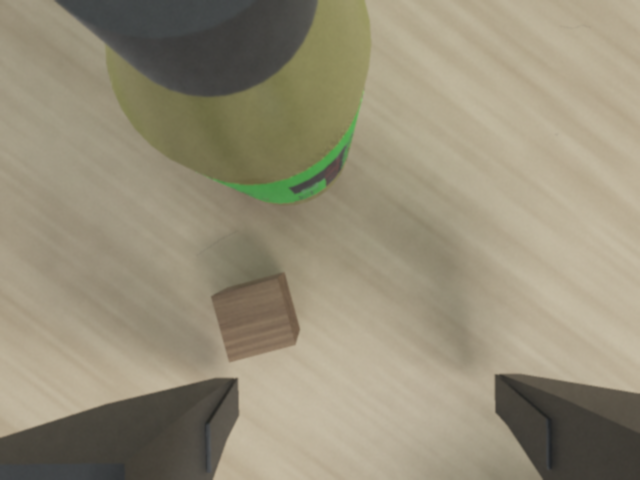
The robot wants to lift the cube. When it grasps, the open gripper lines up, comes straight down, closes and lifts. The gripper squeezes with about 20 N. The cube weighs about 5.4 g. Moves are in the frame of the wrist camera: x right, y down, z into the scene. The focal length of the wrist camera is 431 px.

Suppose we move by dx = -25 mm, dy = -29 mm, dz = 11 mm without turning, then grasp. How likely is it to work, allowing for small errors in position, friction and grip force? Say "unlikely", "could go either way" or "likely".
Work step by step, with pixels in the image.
Open fingertips: (170, 298) and (406, 293)
Their height above the table: 5 mm
Way in: clear.
The fingers overlap it by 15 mm from their tips.
Width at the pads: 20 mm
Once gripped, the pads press on it head-on.
Weight: about 5.4 g
Center of mass: (258, 314), 6 mm horizontally from the middle of where it's gripped
The pads can hold that.
Answer: likely
